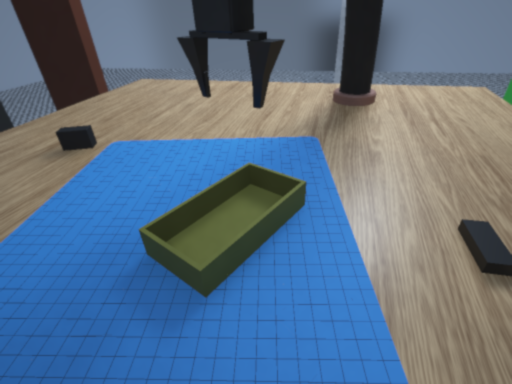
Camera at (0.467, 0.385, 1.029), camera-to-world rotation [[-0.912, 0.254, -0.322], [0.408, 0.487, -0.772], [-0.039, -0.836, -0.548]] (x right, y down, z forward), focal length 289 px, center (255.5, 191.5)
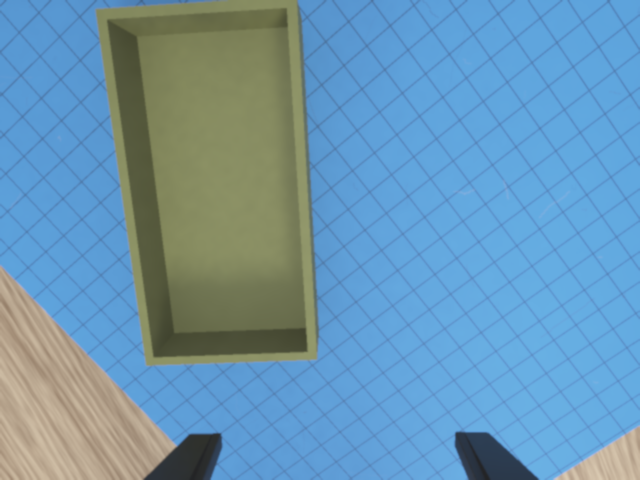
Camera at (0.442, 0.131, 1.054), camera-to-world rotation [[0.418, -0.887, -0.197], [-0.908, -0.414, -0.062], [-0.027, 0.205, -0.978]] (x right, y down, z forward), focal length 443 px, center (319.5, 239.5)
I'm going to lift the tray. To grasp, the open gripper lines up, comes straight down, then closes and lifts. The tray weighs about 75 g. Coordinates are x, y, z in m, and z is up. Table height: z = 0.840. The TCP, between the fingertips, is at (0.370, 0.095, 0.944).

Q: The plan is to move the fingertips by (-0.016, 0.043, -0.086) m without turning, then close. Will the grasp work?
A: No.
